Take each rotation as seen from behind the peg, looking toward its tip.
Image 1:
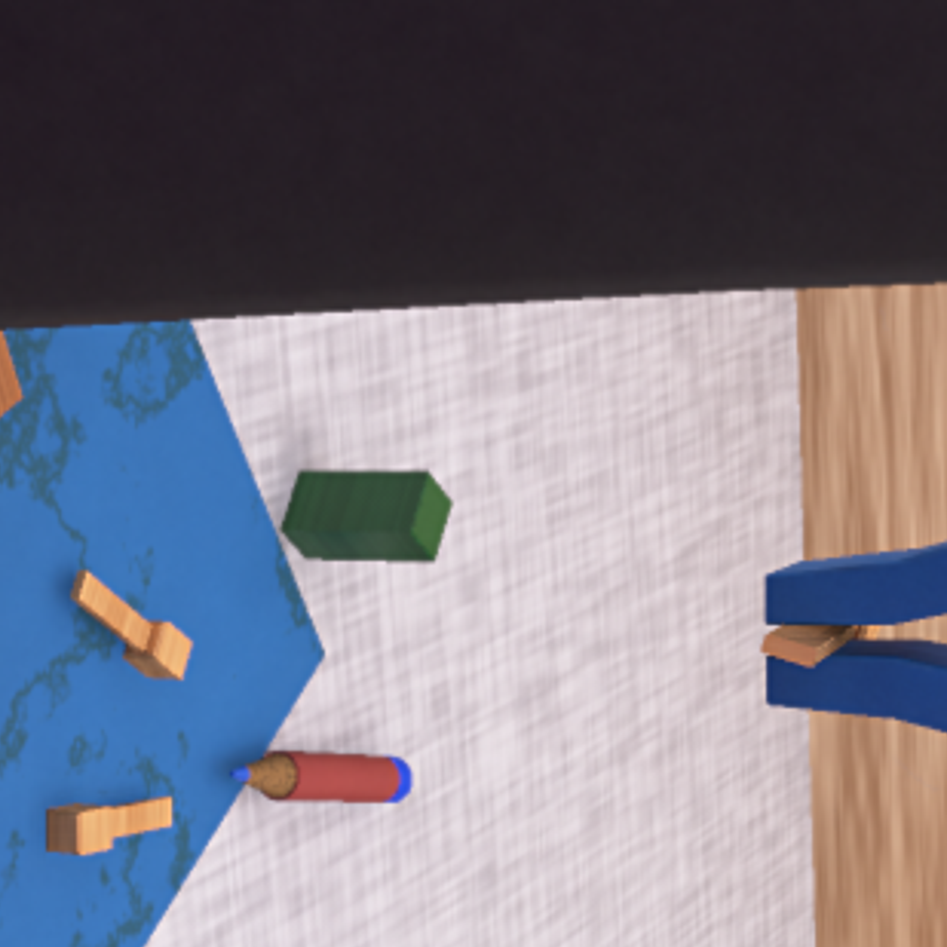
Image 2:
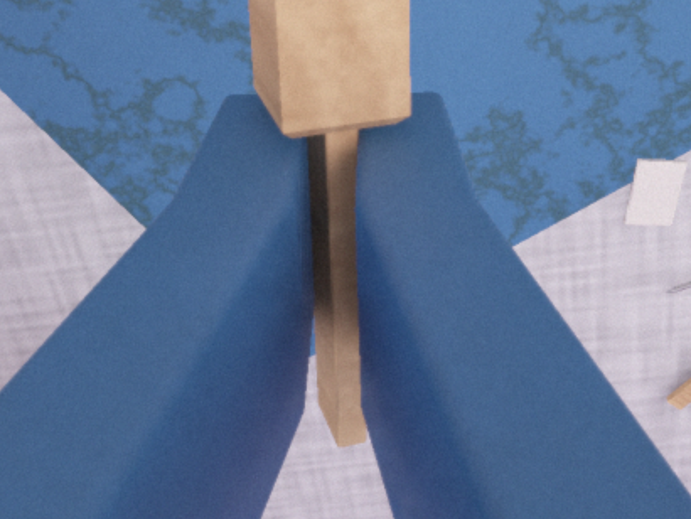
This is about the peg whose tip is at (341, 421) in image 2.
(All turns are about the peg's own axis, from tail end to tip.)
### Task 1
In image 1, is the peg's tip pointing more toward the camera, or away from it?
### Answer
toward
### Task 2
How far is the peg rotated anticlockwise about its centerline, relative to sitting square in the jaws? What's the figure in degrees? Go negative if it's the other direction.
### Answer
+18
